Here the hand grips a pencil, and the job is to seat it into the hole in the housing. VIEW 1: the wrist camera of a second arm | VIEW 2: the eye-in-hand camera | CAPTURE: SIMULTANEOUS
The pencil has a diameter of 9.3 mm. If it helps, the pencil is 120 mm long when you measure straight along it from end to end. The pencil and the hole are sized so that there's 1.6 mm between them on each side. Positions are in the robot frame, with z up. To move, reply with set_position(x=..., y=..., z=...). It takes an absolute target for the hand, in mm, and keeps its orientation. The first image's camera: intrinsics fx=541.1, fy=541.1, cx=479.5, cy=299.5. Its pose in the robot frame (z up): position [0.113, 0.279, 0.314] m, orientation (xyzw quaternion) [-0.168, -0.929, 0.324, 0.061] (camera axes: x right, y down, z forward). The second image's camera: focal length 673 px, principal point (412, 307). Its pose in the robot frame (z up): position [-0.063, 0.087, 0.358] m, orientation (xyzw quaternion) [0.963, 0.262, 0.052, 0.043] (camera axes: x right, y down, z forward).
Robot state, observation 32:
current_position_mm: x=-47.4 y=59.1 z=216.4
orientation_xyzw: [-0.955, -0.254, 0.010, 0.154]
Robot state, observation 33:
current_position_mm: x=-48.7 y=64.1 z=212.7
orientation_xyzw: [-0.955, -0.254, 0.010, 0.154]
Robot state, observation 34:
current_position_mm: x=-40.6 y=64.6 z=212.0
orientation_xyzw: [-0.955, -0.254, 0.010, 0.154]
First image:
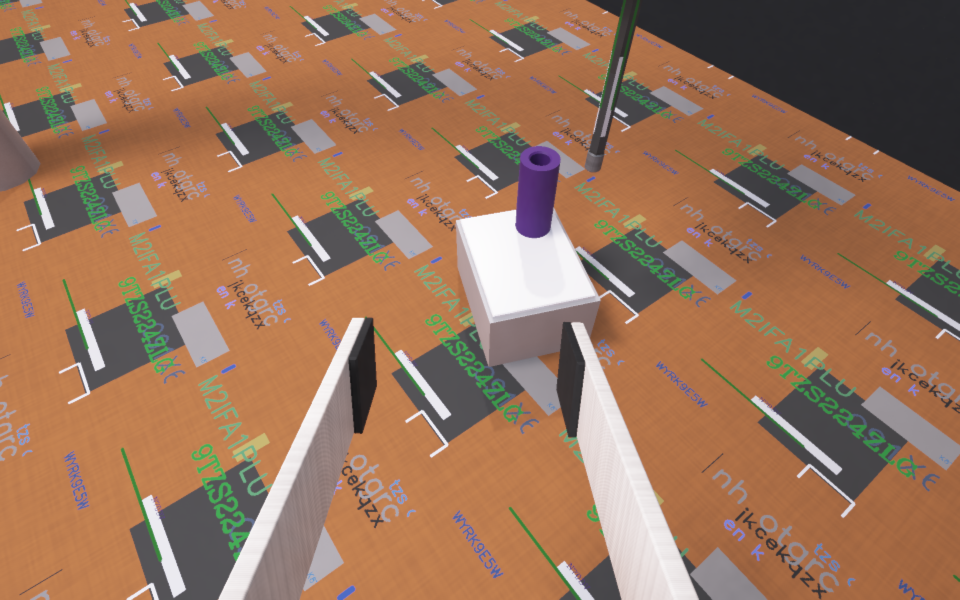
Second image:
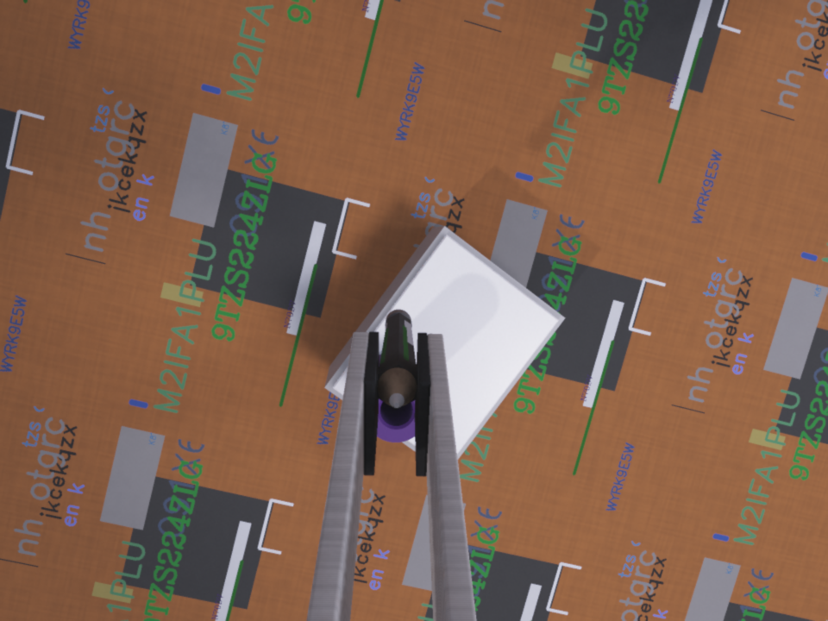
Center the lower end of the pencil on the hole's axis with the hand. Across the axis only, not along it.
set_position(x=-22.9, y=34.3, z=212.0)
